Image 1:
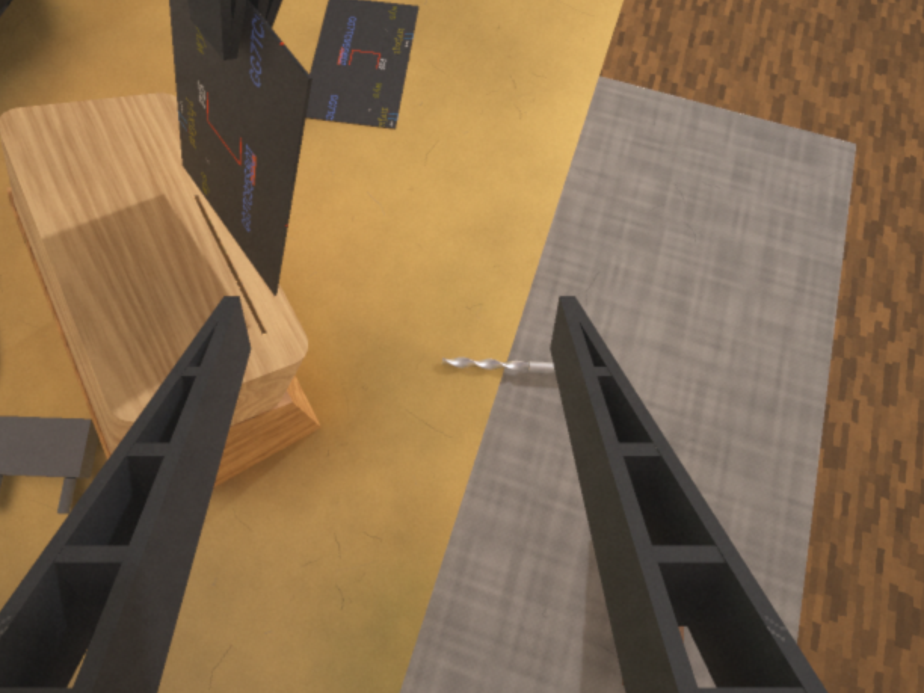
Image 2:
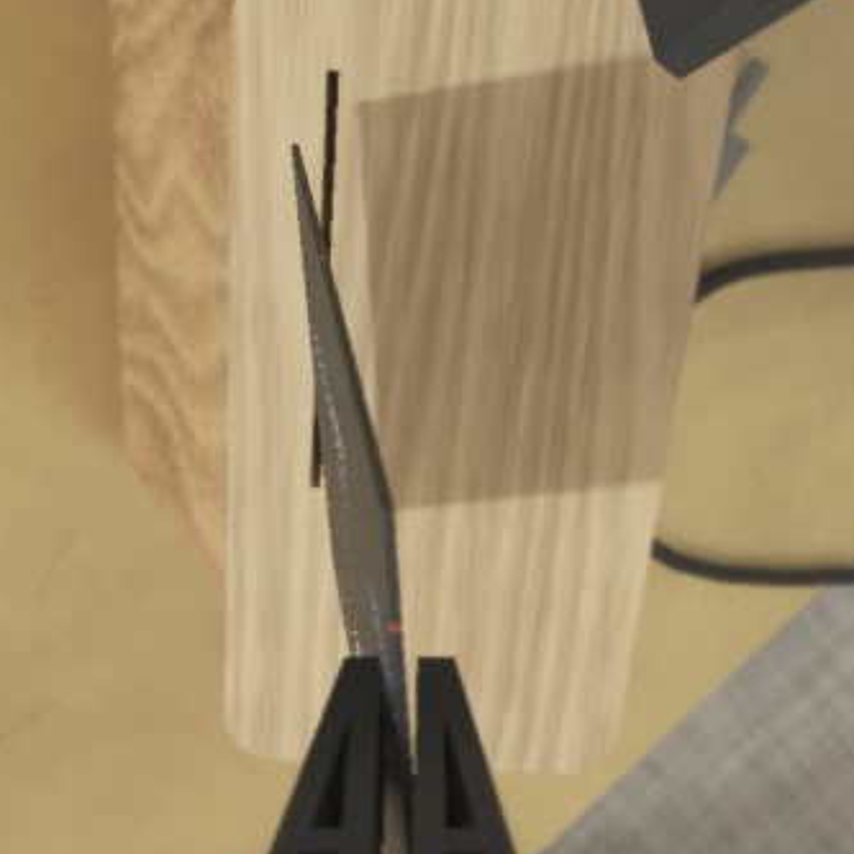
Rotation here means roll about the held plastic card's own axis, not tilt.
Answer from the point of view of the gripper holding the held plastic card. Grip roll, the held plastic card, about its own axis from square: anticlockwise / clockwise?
anticlockwise

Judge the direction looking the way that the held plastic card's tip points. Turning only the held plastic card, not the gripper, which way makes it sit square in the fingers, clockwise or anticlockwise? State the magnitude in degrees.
3° clockwise

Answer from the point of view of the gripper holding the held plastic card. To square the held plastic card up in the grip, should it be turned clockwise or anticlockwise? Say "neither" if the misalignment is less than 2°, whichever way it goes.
clockwise
